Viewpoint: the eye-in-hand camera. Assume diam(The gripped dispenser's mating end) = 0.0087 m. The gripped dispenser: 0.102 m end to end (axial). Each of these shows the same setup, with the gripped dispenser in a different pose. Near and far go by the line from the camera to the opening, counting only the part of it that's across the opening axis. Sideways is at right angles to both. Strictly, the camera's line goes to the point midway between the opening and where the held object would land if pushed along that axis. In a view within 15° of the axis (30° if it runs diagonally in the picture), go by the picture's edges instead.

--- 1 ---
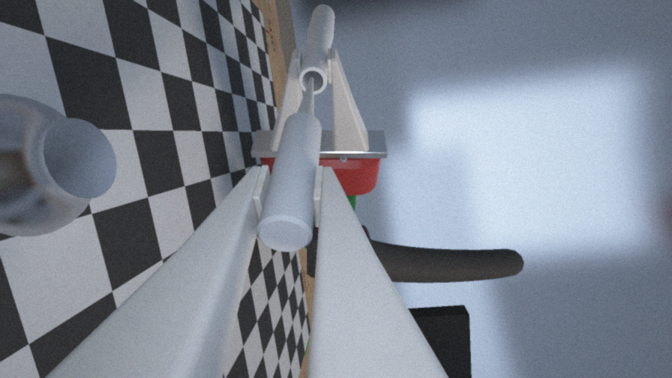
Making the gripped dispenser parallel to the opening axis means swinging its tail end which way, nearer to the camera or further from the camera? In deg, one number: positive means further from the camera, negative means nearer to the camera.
0
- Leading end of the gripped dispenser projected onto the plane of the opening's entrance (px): (312, 74)

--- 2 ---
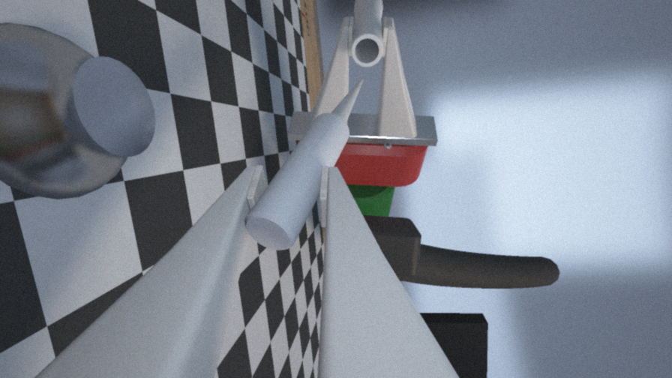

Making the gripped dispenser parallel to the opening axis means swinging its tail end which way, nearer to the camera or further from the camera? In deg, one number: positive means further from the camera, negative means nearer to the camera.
0
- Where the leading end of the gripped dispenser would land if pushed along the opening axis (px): (361, 79)

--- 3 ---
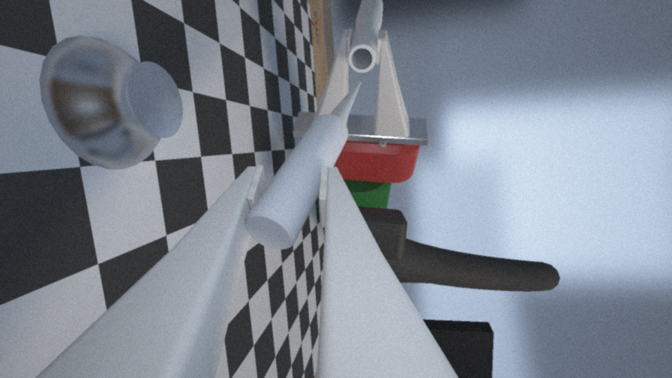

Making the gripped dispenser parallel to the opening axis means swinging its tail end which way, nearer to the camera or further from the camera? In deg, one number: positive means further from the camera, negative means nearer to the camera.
-1
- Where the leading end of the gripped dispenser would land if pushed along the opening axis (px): (361, 67)

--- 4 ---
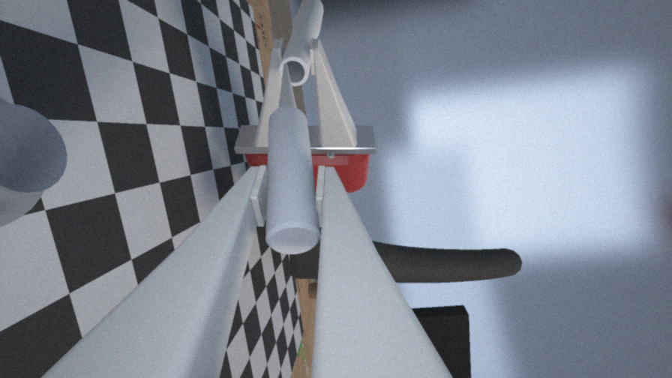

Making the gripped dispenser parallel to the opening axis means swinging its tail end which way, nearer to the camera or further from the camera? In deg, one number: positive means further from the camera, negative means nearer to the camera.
-2
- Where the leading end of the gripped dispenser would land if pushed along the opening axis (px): (286, 63)

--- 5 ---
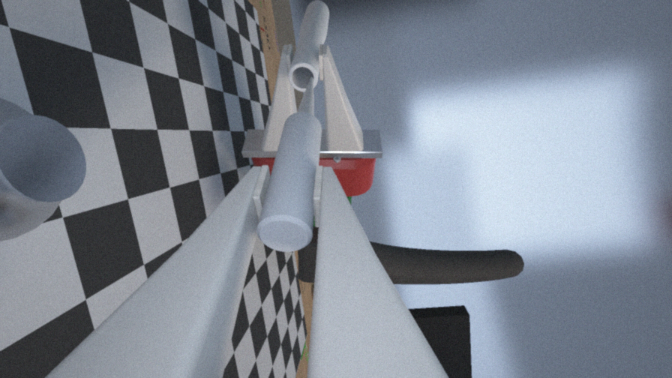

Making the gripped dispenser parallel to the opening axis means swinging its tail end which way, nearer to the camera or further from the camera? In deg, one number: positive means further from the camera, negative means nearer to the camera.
0
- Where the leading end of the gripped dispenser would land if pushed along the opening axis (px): (311, 78)

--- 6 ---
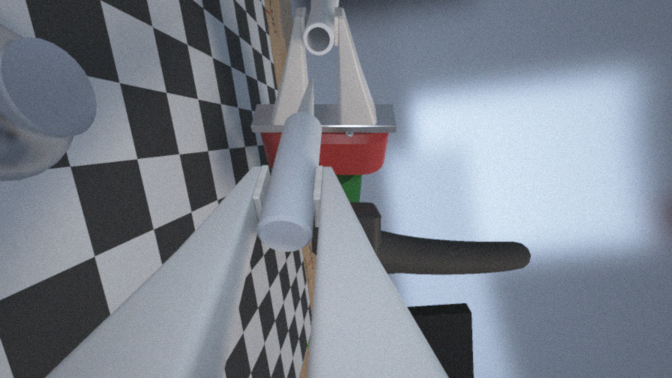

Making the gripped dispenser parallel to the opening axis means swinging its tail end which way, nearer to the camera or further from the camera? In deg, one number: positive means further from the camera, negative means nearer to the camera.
0
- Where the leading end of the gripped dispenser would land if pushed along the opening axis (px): (312, 73)

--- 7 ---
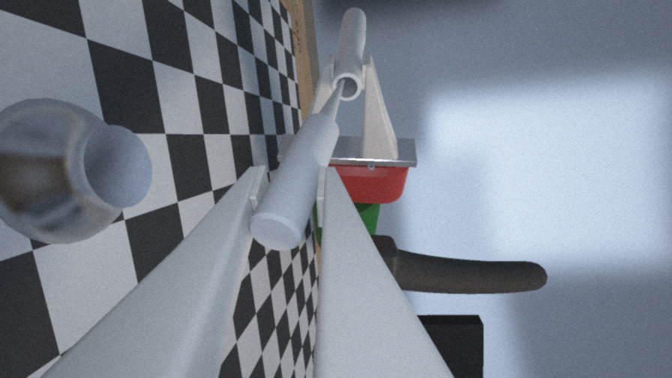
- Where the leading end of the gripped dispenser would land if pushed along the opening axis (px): (342, 80)

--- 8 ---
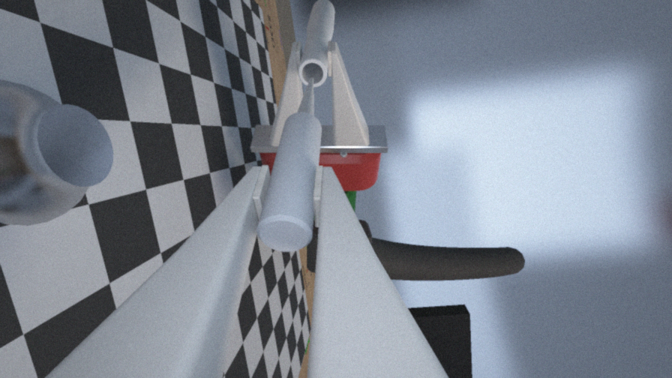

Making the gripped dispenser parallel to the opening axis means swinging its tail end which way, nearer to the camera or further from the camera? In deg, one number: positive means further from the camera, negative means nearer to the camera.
0
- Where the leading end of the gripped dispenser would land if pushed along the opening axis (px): (312, 73)
